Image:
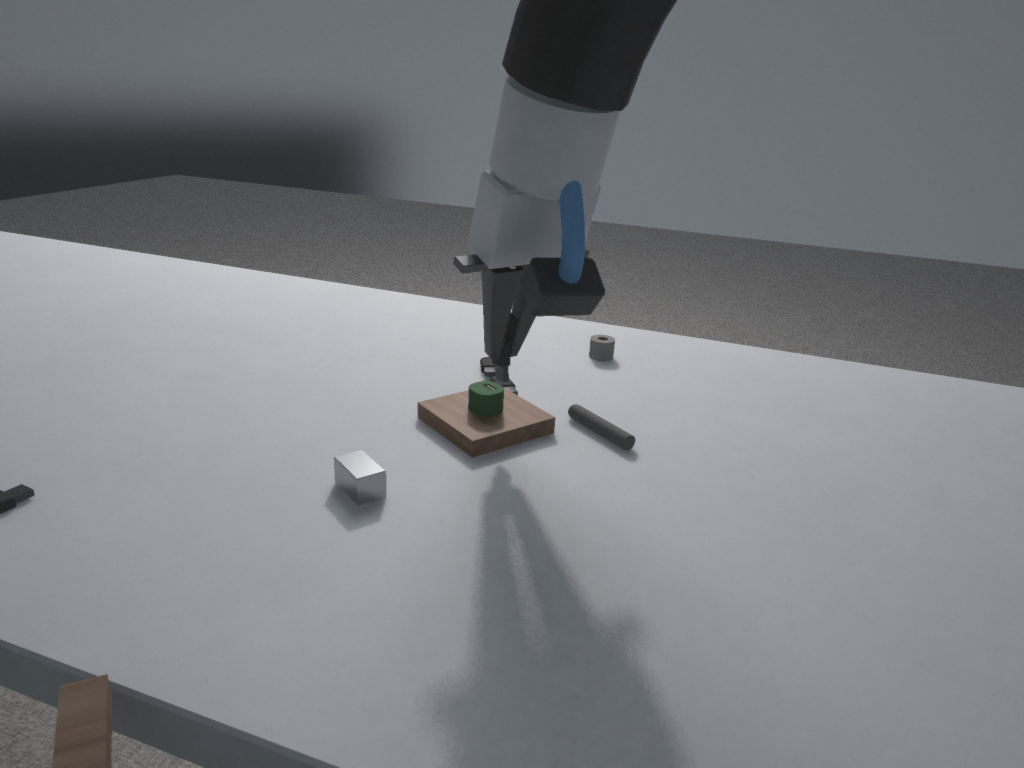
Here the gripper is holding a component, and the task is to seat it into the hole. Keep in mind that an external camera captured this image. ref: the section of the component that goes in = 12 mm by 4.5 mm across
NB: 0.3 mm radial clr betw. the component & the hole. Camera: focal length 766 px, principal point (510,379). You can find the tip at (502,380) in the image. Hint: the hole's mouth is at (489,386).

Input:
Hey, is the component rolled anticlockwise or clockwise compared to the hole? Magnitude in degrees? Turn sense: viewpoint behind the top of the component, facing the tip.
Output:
Unclear from this view: somewhere between 19° clockwise and 10° anticlockwise. I'd look again from closer, or from another side.
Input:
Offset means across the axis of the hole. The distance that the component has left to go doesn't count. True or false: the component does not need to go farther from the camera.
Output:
False
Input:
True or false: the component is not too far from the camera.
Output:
True
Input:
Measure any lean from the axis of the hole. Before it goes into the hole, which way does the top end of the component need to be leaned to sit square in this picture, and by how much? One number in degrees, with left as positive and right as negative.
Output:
-6°
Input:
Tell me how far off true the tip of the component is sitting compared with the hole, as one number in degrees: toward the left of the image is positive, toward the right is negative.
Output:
-6°
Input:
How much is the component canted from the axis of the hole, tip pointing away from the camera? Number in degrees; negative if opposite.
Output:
-8
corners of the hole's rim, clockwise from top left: (482,384), (487,383), (497,389), (491,390)
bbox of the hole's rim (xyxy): [482, 383, 497, 390]
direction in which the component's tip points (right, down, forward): [0.06, 0.97, 0.25]
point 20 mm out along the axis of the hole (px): (490,362)
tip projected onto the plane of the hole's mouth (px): (501,393)
